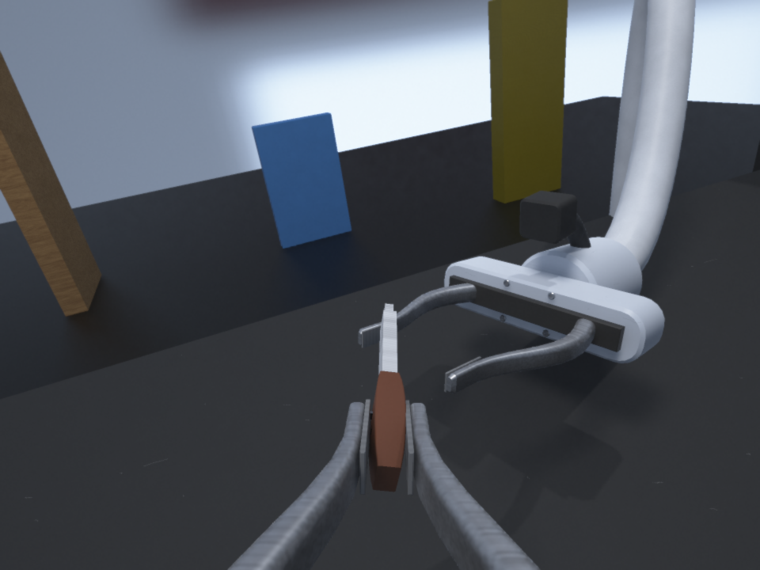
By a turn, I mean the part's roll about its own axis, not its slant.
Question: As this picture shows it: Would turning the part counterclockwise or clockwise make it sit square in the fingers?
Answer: Counterclockwise
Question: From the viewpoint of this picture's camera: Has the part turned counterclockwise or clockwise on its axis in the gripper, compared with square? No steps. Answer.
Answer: Clockwise
